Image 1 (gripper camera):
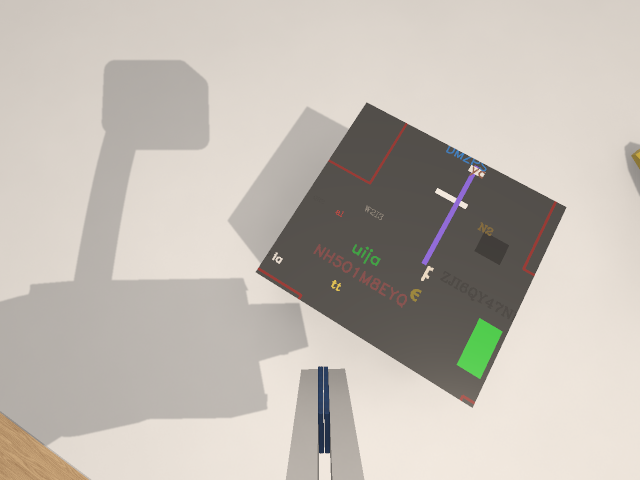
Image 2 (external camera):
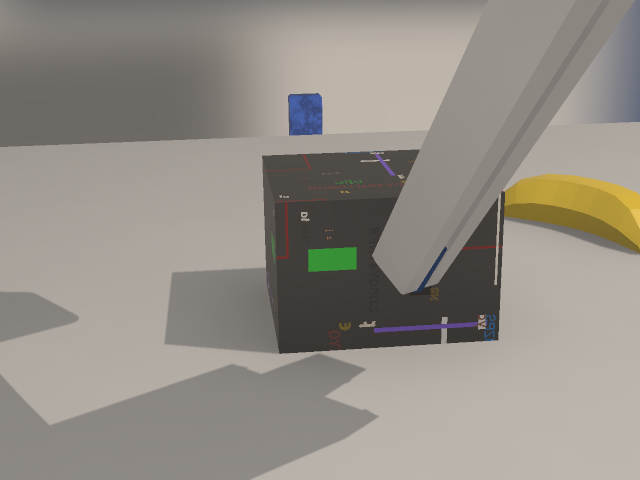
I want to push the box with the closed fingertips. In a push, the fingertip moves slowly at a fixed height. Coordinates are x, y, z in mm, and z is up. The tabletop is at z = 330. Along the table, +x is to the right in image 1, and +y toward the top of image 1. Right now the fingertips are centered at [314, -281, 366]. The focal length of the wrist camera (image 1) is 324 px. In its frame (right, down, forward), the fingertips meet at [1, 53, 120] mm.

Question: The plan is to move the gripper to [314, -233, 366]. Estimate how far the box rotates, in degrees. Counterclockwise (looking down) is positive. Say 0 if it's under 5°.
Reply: -27

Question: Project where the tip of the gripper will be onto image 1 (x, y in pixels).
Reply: [324, 255]

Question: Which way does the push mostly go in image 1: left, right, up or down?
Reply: up
